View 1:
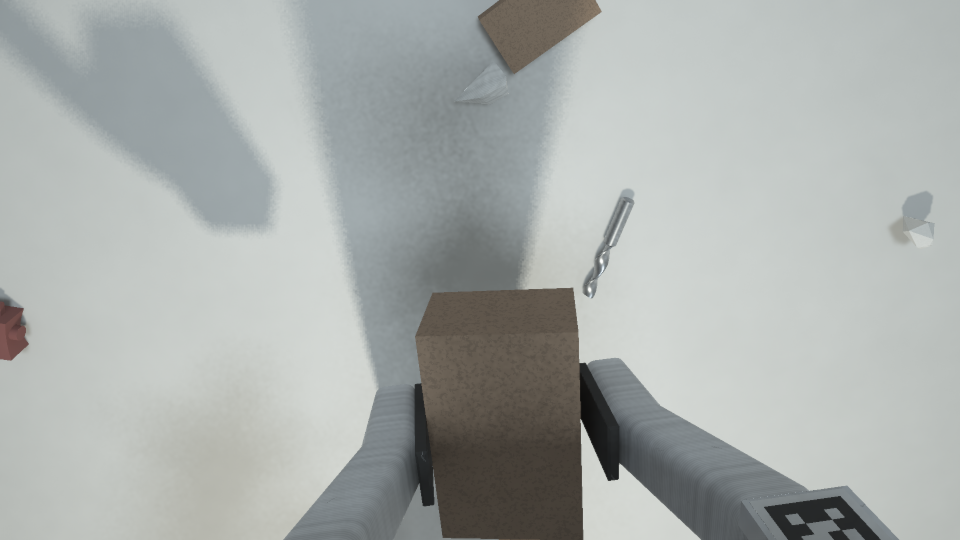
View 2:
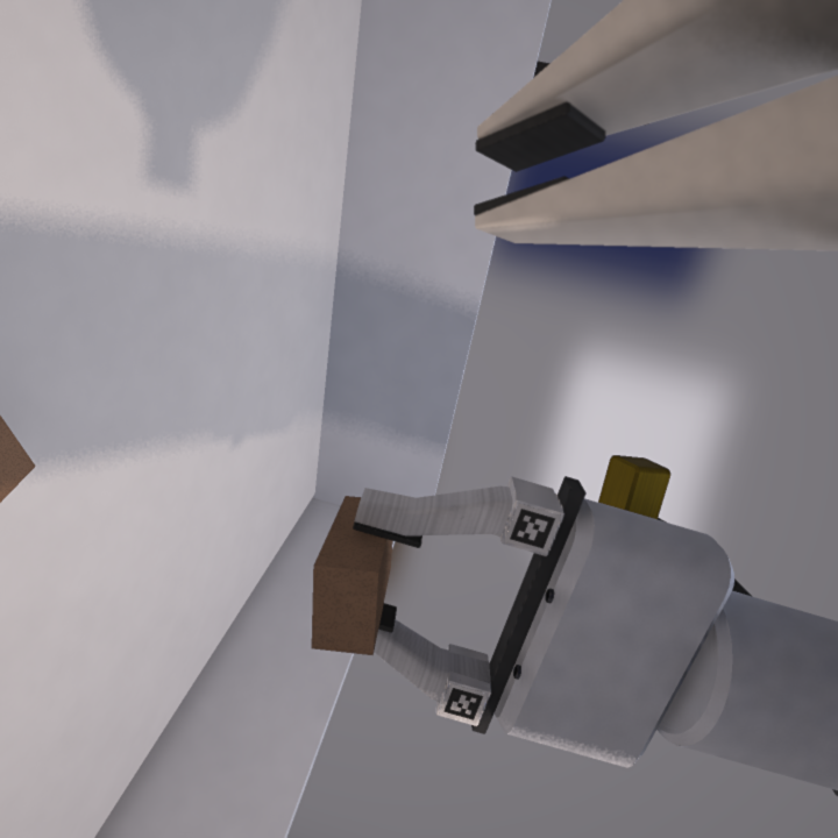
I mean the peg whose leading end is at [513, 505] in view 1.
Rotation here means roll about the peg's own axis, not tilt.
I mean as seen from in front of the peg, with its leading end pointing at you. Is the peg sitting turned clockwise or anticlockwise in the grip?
anticlockwise

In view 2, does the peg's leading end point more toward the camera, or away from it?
toward

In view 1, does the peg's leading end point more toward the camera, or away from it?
away

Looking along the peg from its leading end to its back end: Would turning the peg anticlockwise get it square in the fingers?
no

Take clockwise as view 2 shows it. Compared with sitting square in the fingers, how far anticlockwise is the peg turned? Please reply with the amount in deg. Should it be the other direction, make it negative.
11

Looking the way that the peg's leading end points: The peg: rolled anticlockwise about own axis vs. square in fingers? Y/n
no
